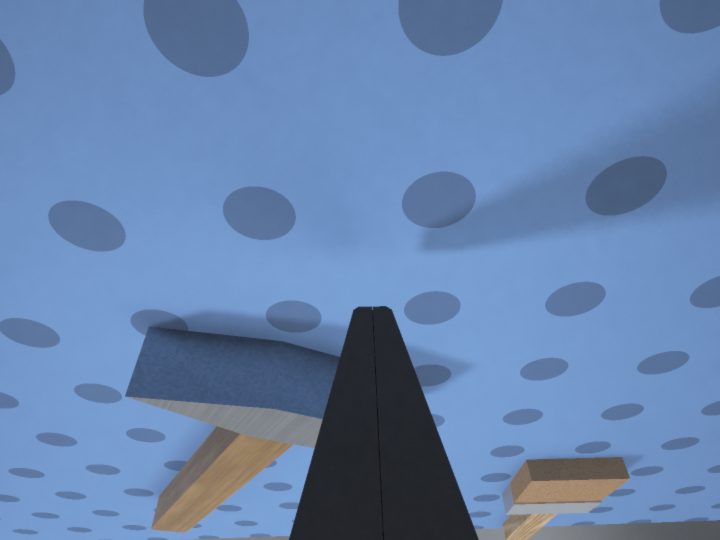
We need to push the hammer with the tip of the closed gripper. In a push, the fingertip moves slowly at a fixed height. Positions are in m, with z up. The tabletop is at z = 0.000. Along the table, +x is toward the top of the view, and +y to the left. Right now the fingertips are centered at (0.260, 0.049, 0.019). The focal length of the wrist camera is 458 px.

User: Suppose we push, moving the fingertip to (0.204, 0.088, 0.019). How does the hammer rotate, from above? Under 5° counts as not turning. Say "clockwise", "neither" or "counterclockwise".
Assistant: counterclockwise

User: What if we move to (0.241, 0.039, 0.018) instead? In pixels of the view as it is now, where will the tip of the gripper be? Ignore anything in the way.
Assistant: (401, 345)

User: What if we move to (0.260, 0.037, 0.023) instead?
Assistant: (416, 326)

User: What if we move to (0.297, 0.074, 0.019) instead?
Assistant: (251, 209)
